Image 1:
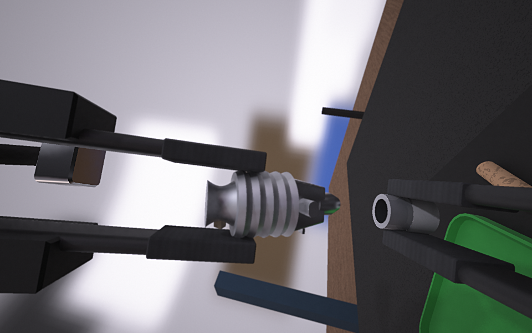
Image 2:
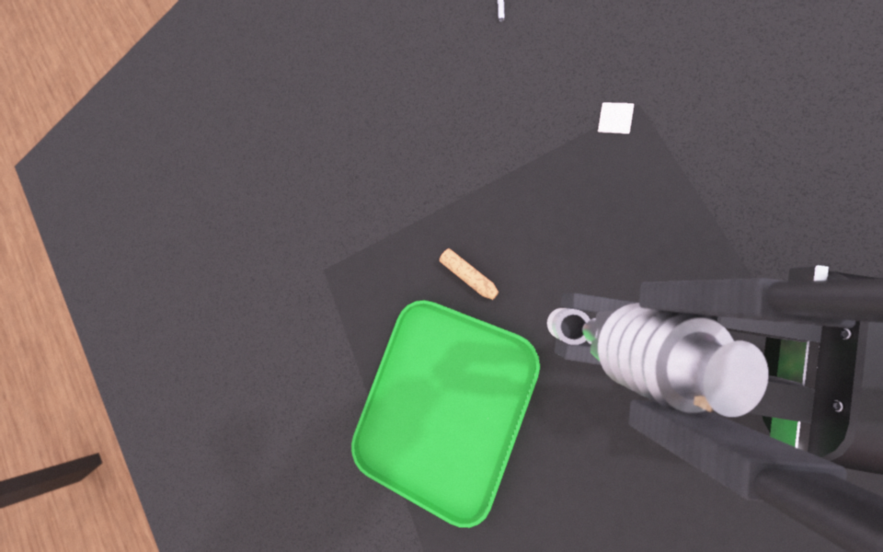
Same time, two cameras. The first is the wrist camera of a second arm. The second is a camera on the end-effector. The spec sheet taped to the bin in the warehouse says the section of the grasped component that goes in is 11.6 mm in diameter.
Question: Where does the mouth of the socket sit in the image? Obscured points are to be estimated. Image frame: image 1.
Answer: x=380, y=210
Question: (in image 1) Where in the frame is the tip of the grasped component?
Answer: x=336, y=203
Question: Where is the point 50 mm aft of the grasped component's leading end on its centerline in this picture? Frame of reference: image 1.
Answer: x=242, y=203
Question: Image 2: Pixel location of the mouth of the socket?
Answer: x=573, y=327
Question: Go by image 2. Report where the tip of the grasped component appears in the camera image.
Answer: x=589, y=329
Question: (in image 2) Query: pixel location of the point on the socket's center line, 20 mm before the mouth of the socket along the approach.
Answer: x=584, y=330
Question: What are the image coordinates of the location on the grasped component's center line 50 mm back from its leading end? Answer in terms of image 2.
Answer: x=685, y=361
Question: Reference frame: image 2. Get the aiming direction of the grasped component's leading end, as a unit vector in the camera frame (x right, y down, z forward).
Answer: [-0.18, -0.05, 0.98]
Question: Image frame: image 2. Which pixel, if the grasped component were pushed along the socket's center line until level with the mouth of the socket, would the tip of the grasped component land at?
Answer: x=575, y=325
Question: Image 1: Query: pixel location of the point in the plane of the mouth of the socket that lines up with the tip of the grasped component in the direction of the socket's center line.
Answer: x=382, y=209
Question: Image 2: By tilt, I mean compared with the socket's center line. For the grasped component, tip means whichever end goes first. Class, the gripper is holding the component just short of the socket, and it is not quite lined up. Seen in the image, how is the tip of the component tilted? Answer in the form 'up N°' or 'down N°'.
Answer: up 6°
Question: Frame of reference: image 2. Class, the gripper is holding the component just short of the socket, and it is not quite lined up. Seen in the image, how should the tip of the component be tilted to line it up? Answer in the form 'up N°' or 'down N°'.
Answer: down 6°
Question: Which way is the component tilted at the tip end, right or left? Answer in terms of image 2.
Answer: Left
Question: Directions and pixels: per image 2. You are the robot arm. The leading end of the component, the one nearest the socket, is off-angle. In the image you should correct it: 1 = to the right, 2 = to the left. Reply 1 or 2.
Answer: 1
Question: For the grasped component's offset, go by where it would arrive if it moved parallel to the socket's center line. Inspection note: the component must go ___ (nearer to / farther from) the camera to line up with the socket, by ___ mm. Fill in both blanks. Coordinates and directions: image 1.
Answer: Farther from, 1.1 mm
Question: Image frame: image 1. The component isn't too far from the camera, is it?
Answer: No, it isn't.
